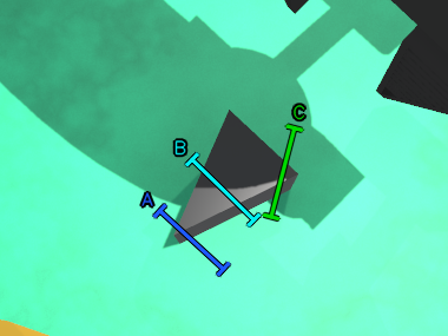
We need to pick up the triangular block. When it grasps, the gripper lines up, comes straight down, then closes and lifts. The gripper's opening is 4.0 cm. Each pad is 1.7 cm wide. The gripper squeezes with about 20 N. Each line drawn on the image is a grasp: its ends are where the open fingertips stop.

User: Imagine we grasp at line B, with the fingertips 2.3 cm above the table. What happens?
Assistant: It's held firmly, and lifts cleanly.
